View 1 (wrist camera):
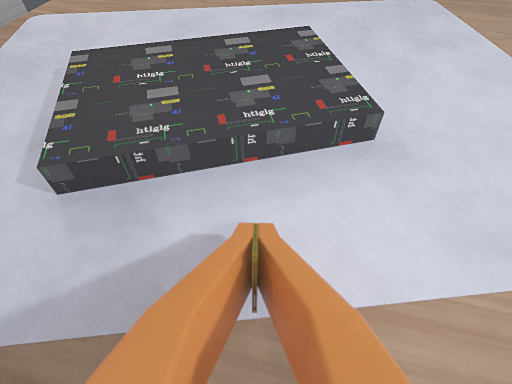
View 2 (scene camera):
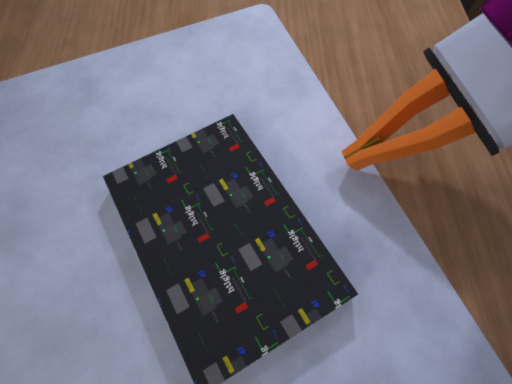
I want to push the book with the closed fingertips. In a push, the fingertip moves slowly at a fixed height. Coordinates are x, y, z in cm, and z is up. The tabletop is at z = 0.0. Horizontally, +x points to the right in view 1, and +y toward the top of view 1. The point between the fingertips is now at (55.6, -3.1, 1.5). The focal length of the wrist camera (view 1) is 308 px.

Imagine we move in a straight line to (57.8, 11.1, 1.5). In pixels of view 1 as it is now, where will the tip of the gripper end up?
(284, 86)

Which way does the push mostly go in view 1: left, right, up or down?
up

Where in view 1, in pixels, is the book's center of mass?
(210, 91)

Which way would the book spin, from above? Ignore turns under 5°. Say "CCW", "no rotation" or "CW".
CCW

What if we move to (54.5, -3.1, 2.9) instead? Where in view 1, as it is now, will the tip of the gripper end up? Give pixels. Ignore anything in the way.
(230, 230)

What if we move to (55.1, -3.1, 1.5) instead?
(244, 246)
